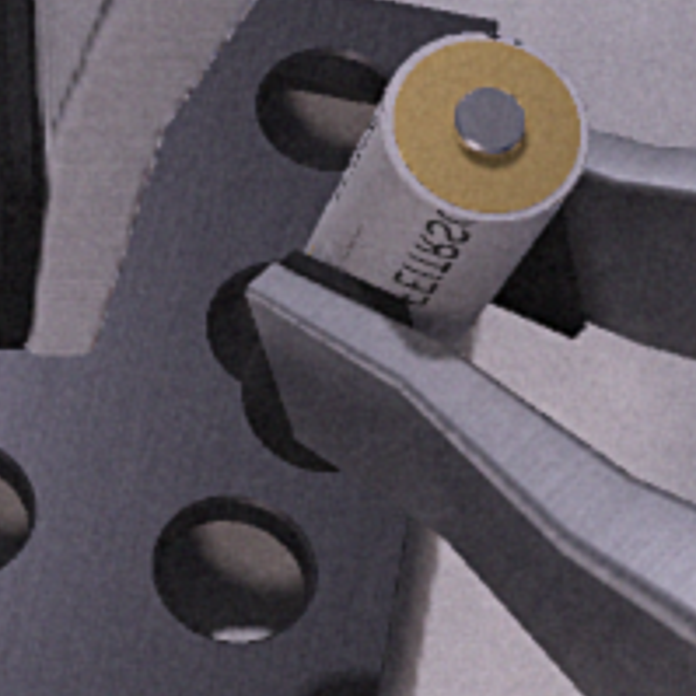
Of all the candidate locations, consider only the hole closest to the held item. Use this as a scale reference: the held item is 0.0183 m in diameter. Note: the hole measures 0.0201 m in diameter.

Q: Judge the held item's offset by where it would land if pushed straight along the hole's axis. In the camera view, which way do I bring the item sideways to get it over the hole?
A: To the left
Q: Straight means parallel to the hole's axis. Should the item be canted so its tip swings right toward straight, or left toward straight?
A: Right
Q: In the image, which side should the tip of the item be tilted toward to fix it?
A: Right
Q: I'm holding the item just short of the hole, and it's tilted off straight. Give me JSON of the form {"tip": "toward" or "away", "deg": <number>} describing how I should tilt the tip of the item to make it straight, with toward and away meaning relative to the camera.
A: {"tip": "toward", "deg": 8}
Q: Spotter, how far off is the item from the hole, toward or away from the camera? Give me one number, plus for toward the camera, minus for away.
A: -4 mm
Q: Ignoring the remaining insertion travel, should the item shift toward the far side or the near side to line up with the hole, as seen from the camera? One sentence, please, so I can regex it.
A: It should shift toward the near side.
